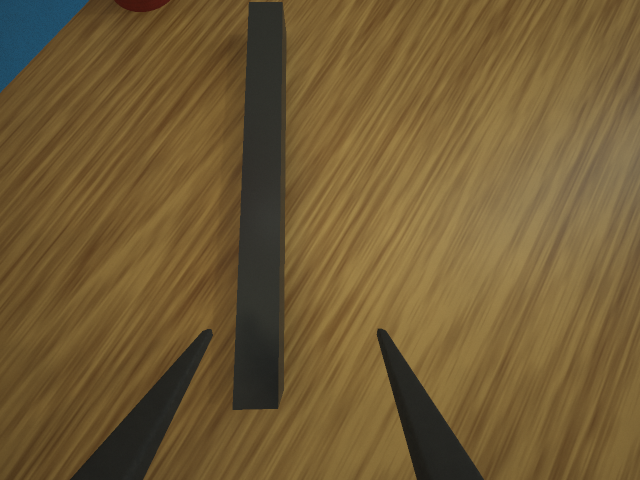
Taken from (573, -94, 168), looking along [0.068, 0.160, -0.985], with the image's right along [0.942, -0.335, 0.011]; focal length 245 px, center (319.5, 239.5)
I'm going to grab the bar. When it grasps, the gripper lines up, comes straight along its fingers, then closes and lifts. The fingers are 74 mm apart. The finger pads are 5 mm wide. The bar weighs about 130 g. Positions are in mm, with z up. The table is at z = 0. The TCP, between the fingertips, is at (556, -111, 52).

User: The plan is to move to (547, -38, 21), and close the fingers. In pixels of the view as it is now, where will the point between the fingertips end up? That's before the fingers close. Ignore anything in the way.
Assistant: (247, 211)

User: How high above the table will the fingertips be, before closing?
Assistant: 21 mm

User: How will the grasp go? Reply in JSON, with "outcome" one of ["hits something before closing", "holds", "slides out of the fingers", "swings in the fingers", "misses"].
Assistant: {"outcome": "holds"}

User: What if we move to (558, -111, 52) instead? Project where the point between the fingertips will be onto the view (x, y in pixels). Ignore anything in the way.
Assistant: (298, 330)

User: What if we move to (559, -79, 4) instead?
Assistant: (290, 270)

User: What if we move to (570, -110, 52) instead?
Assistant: (323, 319)

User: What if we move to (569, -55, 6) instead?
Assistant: (293, 230)

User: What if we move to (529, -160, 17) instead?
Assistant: (281, 425)

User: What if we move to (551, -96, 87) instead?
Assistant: (255, 312)
